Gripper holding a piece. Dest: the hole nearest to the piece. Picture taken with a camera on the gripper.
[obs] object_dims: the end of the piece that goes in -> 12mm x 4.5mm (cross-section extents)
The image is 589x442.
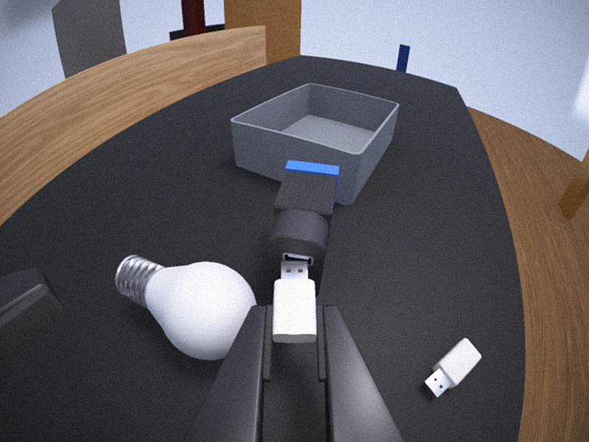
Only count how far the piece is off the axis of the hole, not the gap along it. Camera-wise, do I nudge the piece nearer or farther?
nearer

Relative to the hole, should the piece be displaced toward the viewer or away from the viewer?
Toward the viewer

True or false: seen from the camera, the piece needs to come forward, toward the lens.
True

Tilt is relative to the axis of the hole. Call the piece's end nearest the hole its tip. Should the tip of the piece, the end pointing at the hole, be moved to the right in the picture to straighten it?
Yes

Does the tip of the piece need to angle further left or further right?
Further right

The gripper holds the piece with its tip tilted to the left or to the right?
The tip is tilted to the left.

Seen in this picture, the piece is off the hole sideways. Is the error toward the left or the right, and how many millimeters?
Toward the left, 1 mm

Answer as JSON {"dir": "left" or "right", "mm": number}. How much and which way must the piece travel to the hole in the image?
{"dir": "right", "mm": 1}
